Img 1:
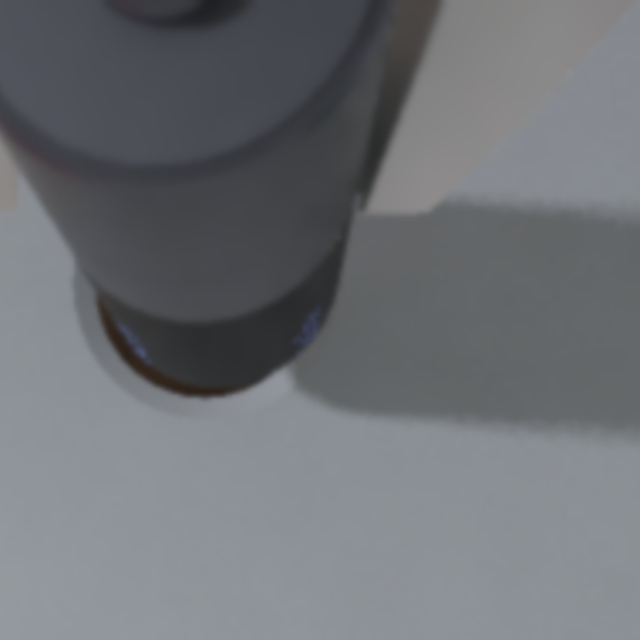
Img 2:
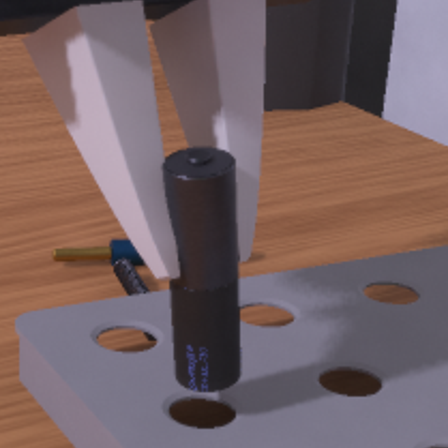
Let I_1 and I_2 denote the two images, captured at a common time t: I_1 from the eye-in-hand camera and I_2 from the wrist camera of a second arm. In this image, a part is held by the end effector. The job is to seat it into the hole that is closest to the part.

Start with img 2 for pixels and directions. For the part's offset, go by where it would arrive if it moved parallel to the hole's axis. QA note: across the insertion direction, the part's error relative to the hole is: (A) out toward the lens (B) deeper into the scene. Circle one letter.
A
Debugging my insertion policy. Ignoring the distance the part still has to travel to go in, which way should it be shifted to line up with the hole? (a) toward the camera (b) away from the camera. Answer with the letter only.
b
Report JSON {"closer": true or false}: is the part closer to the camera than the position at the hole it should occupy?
{"closer": true}
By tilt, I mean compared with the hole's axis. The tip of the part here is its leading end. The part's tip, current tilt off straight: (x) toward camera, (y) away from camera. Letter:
y
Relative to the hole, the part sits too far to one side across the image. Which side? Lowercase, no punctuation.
right
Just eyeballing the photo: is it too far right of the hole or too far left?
It's too far right.
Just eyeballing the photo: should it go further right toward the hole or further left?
It should go further left.
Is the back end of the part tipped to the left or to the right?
left
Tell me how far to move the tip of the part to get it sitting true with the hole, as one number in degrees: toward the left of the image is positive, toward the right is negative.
5°
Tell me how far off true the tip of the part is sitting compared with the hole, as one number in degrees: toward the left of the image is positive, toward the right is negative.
-5°
